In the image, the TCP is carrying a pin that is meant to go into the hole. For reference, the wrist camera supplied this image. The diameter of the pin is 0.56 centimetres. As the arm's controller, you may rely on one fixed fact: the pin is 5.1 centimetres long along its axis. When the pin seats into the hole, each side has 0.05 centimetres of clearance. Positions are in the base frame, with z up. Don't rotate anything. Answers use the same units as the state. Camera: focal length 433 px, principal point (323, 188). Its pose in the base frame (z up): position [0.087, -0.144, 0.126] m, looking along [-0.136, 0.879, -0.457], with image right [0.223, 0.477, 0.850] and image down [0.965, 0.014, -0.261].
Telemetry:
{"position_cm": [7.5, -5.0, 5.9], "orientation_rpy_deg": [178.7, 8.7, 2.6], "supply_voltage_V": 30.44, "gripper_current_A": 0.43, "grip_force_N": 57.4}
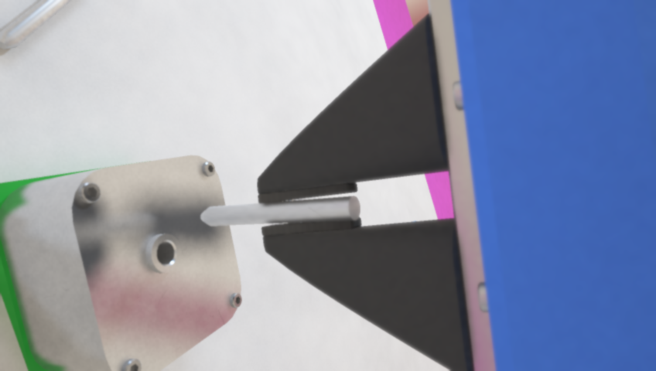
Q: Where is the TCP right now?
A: [7.5, -5.0, 5.9]

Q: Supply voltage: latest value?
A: 30.44 V

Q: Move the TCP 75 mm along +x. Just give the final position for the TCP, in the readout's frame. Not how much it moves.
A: [15.0, -5.0, 5.9]
